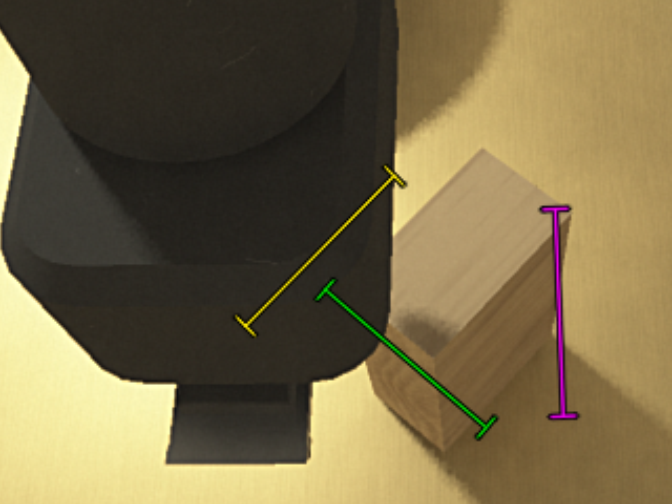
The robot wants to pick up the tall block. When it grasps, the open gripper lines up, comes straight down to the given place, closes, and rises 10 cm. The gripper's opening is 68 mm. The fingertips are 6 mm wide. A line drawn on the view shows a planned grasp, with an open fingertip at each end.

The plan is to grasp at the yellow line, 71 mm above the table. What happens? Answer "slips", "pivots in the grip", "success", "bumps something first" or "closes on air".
closes on air
